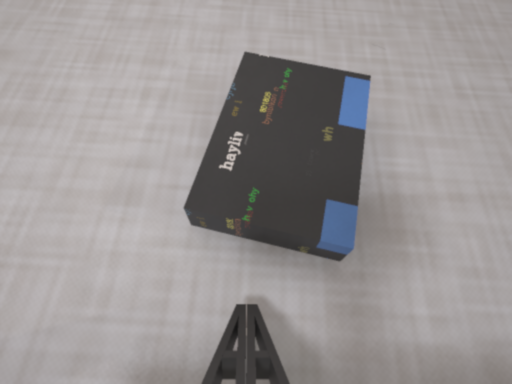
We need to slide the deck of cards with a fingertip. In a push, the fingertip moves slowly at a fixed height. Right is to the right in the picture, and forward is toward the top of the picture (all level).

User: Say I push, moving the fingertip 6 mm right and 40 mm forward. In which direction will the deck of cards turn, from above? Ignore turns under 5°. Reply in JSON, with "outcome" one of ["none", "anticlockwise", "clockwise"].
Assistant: {"outcome": "none"}

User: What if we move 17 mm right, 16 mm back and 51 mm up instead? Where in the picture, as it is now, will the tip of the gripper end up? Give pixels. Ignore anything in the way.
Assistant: (348, 383)
